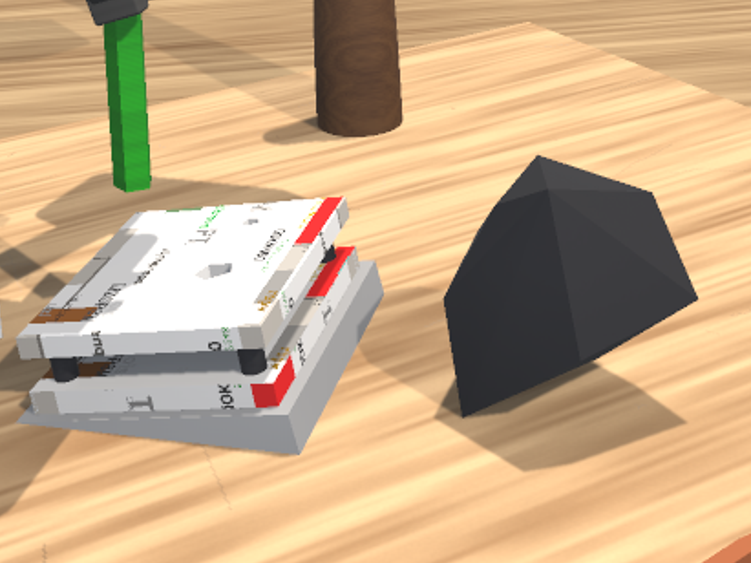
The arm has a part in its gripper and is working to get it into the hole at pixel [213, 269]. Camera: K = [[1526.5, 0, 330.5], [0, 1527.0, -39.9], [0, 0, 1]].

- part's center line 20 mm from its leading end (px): [128, 89]
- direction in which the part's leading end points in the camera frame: [0.02, 0.97, 0.25]
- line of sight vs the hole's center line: 68°
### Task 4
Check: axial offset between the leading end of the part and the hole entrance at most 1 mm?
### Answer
no
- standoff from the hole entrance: 18.7 mm
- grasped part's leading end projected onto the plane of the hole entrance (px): [154, 271]
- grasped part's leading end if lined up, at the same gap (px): [193, 181]
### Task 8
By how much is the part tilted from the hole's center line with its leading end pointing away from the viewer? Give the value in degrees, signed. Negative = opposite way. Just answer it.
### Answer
+4
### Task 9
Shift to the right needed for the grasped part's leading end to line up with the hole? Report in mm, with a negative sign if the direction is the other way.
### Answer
+11.5
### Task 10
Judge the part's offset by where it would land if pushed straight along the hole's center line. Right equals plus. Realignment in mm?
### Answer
11.5 mm
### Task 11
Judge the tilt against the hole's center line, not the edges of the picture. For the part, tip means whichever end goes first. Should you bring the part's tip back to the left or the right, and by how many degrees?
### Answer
The right, 9°
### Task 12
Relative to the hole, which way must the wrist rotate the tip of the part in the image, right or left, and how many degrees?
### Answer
Right, 9 degrees
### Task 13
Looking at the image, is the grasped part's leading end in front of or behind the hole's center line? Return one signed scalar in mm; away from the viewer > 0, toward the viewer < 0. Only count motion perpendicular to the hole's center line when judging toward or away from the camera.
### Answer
+6.8
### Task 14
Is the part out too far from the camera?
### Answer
Yes
